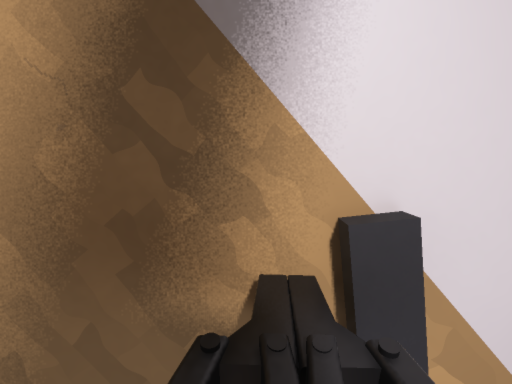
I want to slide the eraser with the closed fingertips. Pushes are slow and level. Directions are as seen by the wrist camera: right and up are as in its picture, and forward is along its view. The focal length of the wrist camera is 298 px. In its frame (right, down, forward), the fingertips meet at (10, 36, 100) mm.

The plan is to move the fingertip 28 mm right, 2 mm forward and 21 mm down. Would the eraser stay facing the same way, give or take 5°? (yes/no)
no

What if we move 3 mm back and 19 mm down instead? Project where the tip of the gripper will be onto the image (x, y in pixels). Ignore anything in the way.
(286, 358)

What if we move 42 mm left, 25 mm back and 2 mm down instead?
(129, 341)
